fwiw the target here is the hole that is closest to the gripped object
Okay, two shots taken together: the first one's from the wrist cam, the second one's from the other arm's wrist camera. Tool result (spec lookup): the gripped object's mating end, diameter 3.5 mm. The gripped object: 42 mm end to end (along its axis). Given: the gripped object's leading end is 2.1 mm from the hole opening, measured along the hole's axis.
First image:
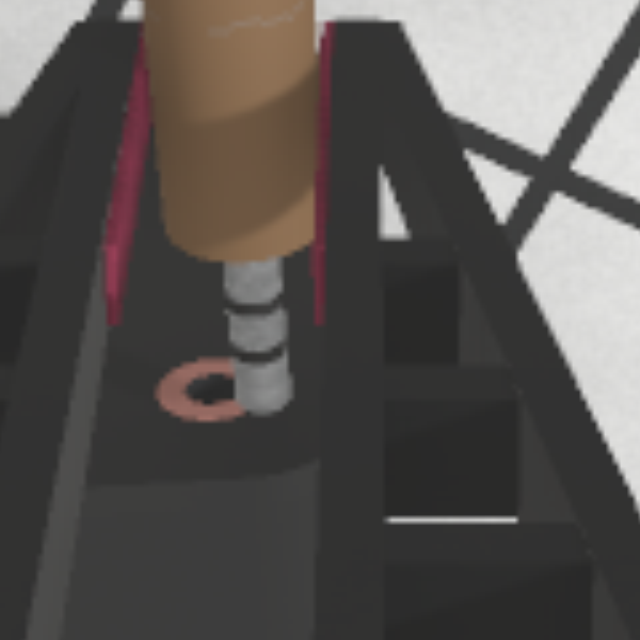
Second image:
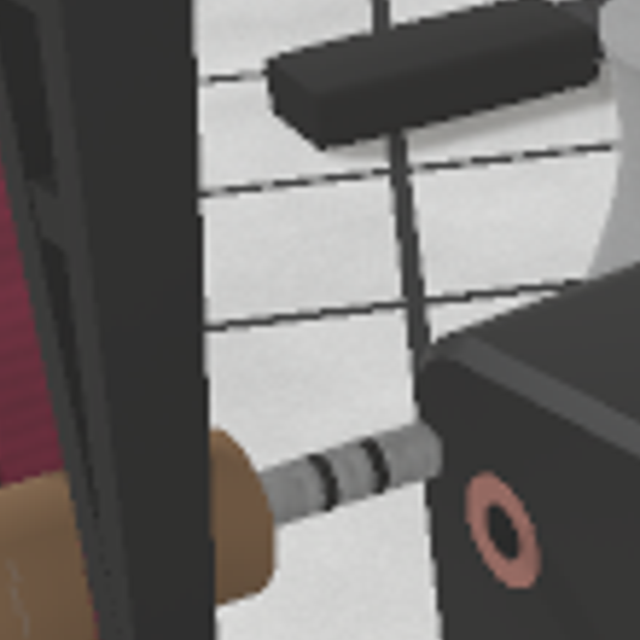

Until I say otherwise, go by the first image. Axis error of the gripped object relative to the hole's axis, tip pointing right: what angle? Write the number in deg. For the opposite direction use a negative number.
1
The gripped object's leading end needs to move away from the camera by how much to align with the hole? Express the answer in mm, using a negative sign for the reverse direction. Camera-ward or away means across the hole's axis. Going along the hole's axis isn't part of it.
6
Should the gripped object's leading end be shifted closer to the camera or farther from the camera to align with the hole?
Farther
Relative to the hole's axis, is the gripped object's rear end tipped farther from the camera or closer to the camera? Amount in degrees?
Closer, 4°
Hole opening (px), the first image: (213, 389)
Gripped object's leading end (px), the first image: (264, 402)
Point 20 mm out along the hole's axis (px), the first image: (189, 115)
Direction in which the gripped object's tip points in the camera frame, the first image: [0.06, 0.89, 0.46]
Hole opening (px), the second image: (502, 531)
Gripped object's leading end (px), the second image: (431, 446)
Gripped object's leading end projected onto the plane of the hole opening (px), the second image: (460, 435)
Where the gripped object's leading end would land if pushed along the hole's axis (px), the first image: (266, 431)
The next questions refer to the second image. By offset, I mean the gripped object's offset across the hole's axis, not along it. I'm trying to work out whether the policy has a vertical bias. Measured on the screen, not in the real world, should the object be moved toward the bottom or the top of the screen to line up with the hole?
Bottom
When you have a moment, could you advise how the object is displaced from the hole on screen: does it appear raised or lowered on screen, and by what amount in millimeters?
Raised, 6 mm
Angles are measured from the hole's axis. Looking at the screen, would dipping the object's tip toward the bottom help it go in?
No
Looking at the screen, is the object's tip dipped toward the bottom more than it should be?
Yes
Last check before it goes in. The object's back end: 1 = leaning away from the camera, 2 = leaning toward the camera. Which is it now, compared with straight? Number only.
2
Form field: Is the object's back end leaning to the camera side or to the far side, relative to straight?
The back end leans 2° to the camera side.
